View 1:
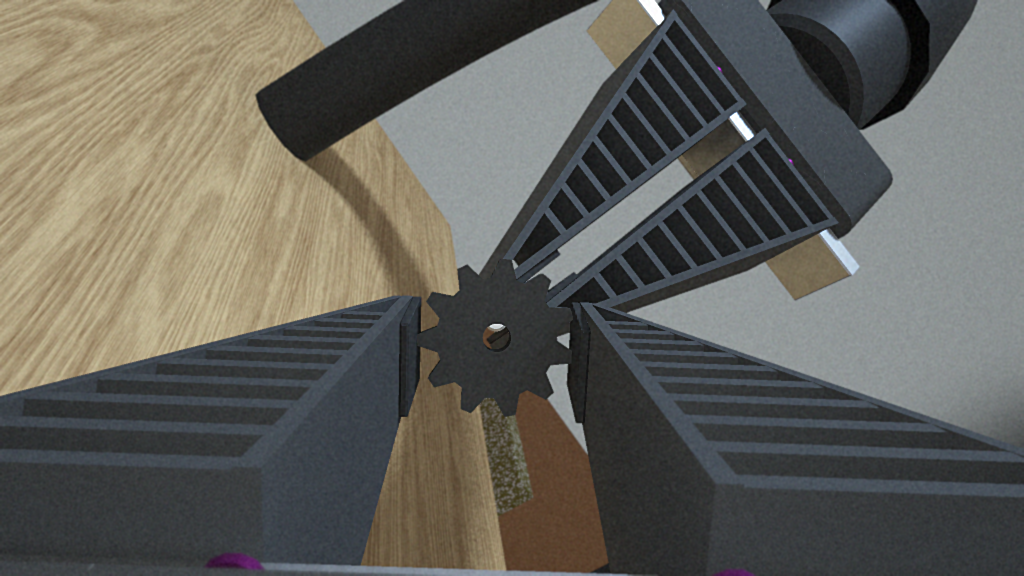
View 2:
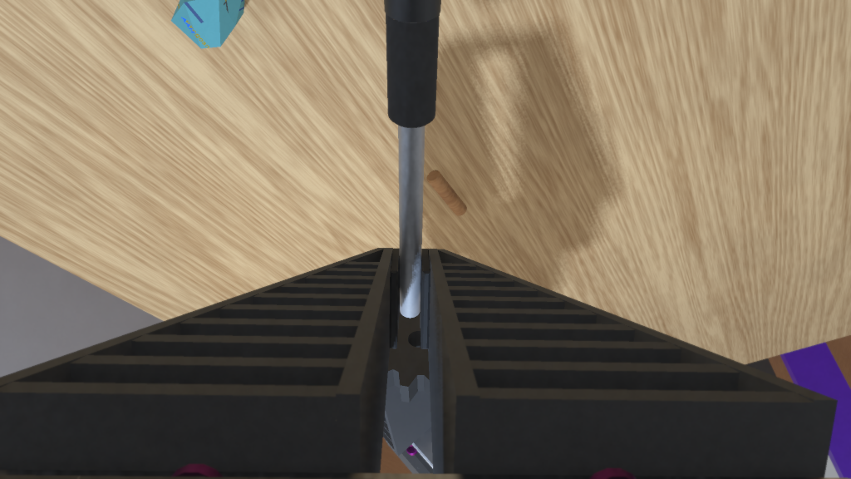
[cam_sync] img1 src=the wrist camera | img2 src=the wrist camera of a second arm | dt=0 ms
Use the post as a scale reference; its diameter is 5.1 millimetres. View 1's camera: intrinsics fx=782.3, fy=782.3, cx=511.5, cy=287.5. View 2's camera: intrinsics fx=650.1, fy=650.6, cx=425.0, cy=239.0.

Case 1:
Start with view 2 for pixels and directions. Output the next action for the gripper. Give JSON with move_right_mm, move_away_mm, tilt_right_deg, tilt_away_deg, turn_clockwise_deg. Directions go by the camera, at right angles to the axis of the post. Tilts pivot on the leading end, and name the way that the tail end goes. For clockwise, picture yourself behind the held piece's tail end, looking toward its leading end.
{"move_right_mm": -2.2, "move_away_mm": -1.8, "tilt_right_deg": -2, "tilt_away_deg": 1, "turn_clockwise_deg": 0}
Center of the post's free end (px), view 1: [495, 319]
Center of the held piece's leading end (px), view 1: [495, 335]
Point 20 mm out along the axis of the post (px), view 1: [495, 322]
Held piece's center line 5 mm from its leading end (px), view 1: [496, 337]
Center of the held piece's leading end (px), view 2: [417, 338]
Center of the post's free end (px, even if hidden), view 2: [410, 311]
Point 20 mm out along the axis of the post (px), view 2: [409, 357]
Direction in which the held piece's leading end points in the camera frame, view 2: [-0.02, -0.72, -0.69]
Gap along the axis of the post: 14 mm
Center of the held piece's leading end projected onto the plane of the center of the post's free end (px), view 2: [418, 305]
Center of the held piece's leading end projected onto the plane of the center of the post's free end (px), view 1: [495, 332]
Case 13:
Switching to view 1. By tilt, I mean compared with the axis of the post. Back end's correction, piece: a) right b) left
b
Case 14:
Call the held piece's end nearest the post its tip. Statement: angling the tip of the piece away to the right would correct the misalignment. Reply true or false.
true
